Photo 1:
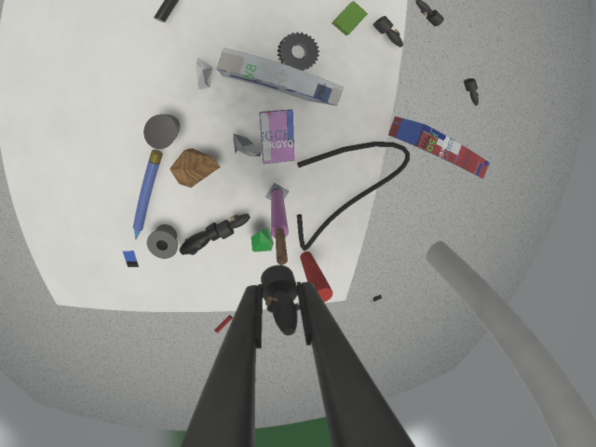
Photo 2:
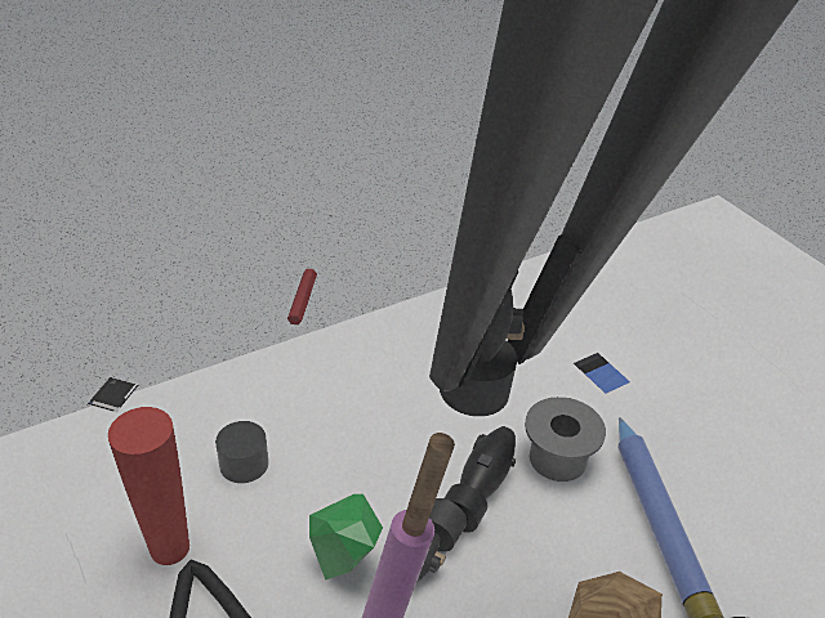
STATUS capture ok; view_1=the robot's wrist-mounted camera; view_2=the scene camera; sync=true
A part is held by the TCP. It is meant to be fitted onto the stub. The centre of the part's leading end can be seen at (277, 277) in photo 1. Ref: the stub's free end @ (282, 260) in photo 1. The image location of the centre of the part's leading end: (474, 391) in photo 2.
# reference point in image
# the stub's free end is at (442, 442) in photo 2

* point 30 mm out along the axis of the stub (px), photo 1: (284, 289)
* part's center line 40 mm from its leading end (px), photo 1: (289, 331)
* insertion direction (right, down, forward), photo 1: [-0.10, -0.41, 0.90]
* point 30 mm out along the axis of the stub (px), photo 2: (467, 368)
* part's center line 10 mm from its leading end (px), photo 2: (479, 365)
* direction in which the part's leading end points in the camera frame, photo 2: [-0.09, 0.76, 0.65]
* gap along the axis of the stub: 21 mm
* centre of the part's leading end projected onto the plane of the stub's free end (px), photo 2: (455, 442)
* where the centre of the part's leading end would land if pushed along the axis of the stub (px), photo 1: (276, 258)

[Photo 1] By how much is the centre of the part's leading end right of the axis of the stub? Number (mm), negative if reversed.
-4

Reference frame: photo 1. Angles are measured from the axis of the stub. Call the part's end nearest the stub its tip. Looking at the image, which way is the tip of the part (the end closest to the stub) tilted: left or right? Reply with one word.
left

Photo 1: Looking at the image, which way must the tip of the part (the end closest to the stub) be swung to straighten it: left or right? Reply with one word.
right

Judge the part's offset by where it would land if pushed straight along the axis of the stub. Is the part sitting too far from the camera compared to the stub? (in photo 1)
No

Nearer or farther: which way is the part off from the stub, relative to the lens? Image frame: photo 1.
Nearer

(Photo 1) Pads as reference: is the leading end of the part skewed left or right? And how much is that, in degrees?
left, 6 degrees

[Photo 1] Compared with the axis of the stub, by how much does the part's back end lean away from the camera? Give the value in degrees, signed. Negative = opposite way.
3

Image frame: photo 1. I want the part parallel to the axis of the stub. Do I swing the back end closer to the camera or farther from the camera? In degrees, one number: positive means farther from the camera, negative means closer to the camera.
-3
